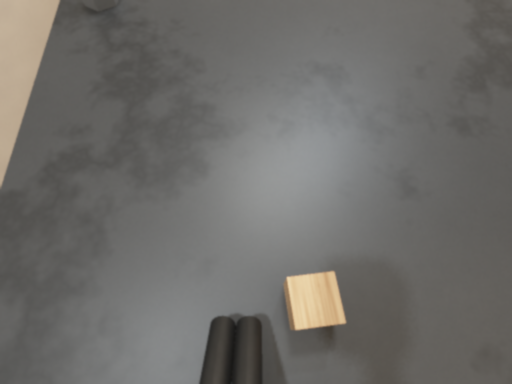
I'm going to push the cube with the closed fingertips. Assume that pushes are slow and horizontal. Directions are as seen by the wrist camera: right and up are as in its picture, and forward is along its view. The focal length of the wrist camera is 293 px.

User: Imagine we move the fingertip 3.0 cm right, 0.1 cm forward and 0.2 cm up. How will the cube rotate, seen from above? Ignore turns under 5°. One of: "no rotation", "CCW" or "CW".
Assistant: CCW

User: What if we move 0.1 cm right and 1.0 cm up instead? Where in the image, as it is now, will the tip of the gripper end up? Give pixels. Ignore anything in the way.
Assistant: [237, 300]

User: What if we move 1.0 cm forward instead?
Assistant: [237, 314]

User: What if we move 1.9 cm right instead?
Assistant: [280, 323]
